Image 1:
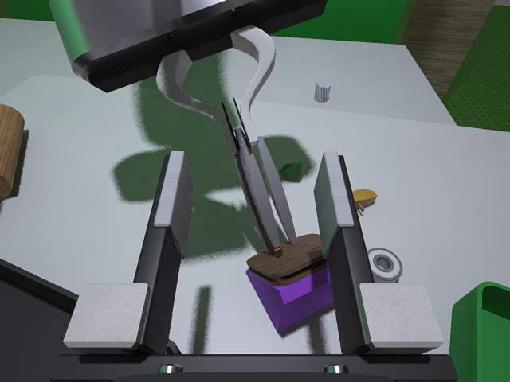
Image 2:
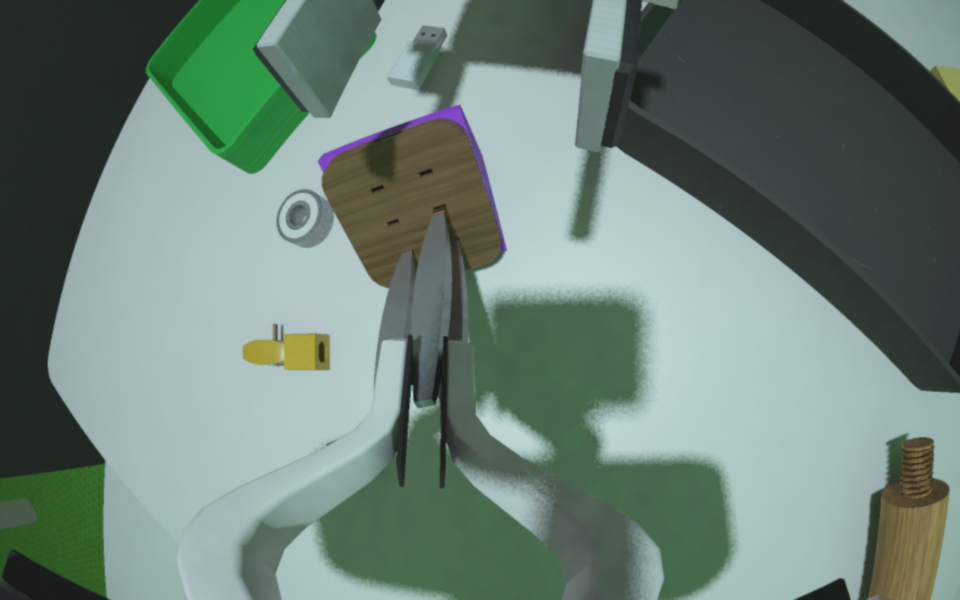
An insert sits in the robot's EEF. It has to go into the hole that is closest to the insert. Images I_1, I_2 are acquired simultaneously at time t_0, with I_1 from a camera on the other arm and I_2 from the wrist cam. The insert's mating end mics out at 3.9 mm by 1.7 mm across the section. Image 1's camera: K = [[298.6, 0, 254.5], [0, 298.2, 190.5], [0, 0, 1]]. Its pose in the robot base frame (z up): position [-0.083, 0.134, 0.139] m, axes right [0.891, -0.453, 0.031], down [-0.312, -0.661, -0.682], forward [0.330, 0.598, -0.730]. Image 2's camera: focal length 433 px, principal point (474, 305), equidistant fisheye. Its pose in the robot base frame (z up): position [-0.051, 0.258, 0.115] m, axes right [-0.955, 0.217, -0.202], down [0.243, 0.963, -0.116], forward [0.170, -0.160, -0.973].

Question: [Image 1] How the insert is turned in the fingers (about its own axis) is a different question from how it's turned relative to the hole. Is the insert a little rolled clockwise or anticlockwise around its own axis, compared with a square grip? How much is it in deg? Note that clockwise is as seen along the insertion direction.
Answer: anticlockwise, 21.8 degrees
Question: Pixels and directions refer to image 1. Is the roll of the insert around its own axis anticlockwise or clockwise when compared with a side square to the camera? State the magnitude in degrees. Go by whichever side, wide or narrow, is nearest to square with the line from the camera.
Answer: Unclear from this view: somewhere between 1.0 degrees clockwise and 67.0 degrees anticlockwise. I'd look again from closer, or from another side.
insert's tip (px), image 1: (279, 254)
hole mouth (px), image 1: (280, 256)
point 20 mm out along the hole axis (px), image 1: (269, 223)
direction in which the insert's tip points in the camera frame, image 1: [0.31, 0.95, 0.04]
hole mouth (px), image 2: (440, 208)
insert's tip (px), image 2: (439, 210)
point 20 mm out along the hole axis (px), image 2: (437, 241)
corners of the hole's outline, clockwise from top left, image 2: (432, 207), (445, 203), (447, 209), (434, 213)
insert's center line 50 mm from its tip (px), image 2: (431, 313)
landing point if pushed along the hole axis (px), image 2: (440, 208)
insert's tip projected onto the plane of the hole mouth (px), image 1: (280, 256)
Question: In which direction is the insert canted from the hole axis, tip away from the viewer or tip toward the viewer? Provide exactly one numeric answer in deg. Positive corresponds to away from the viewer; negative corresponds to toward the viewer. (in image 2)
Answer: +0.3
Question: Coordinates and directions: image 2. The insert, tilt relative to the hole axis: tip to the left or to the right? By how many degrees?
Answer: right, 0.3 degrees
